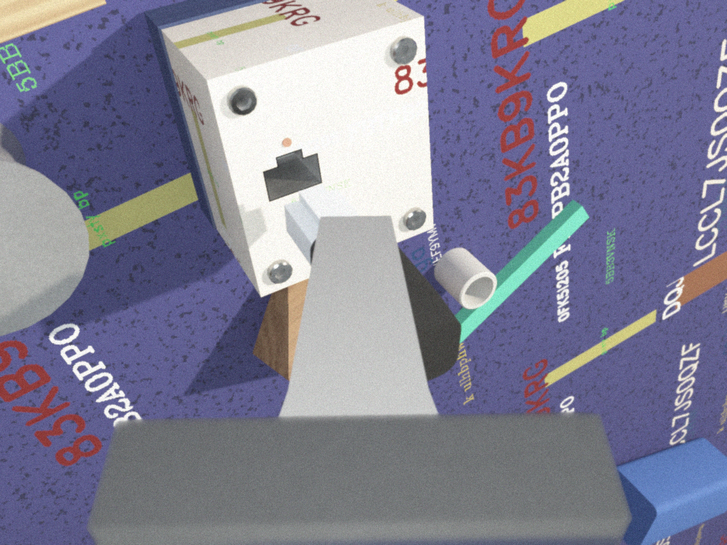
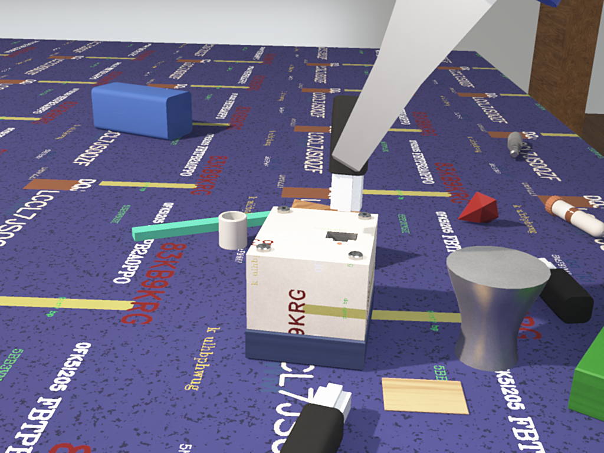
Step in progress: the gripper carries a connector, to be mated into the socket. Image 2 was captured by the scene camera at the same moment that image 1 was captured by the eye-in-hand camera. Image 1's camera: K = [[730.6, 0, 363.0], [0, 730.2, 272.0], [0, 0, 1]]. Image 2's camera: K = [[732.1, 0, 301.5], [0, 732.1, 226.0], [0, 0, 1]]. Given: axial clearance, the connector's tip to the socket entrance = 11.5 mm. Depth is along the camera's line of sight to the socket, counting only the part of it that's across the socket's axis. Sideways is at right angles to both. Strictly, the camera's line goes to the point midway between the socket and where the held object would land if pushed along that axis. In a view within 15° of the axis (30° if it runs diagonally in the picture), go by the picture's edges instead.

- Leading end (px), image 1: (311, 209)
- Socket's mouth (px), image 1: (293, 177)
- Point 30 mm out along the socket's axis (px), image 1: (357, 249)
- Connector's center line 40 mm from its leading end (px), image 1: (411, 341)
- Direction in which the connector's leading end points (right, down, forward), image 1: [-0.46, -0.60, 0.65]
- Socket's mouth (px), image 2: (341, 235)
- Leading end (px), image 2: (346, 208)
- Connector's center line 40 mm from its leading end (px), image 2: (352, 108)
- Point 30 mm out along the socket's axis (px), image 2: (344, 164)
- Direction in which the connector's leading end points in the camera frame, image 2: [-0.04, 0.96, 0.28]
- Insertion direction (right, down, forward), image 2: [-0.02, 0.93, 0.37]
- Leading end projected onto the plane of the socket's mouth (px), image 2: (344, 234)
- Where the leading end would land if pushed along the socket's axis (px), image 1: (289, 184)
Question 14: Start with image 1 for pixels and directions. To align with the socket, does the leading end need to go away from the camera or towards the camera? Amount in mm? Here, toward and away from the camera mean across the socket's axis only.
Towards, 0.6 mm
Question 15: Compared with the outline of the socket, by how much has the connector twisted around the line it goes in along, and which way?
Clockwise, 3°.
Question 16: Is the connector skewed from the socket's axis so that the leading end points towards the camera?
Yes
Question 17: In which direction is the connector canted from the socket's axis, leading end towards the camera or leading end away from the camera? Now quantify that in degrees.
Towards, 5°
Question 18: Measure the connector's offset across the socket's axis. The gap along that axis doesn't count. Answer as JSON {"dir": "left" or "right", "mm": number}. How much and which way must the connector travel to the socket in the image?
{"dir": "right", "mm": 1.6}
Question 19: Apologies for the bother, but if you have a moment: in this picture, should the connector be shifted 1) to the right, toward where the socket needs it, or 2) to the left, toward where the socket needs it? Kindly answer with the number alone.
1
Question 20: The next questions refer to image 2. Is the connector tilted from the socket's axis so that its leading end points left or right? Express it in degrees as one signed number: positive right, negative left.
-1
